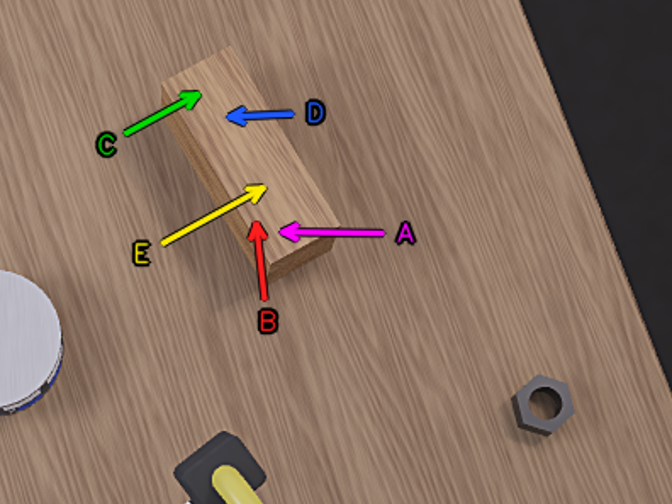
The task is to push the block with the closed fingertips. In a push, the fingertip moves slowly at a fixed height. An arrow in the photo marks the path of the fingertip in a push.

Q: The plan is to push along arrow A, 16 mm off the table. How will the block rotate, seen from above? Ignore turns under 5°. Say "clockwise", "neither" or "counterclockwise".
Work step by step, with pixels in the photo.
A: The push goes from (382, 233) to (283, 231).
In the photo, it goes mostly left.
The center of mass is at (247, 167). Projected to the push's height, it's at (246, 173).
The push's line passes below the center of mass.
Pushing left, below the center of mass, turns it clockwise.
Answer: clockwise
